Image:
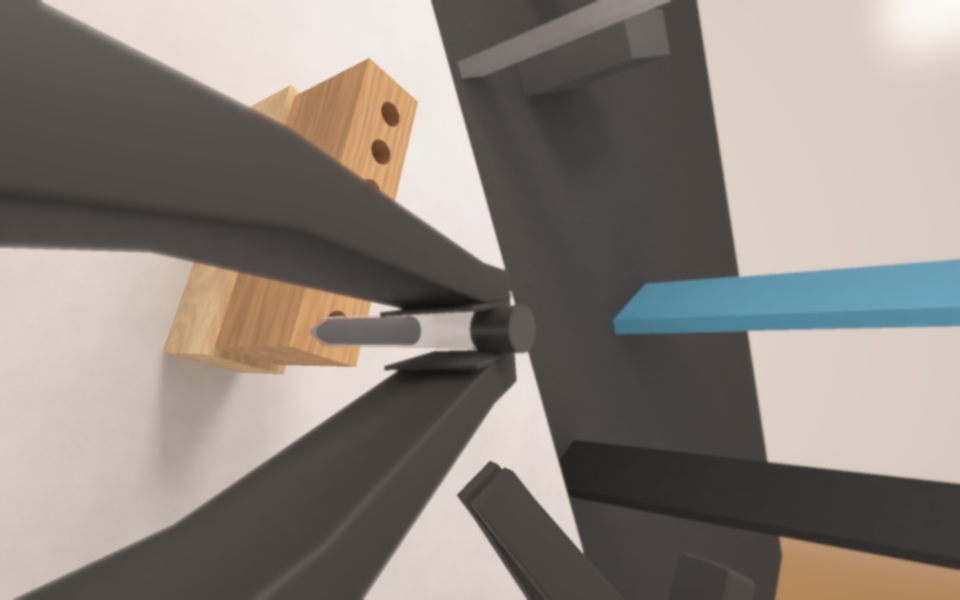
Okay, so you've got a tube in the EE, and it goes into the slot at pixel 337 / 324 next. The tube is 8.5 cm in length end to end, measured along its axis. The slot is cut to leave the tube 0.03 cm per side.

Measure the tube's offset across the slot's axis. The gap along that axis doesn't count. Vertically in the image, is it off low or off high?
Low

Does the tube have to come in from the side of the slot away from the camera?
No

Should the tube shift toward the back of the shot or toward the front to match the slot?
Toward the back
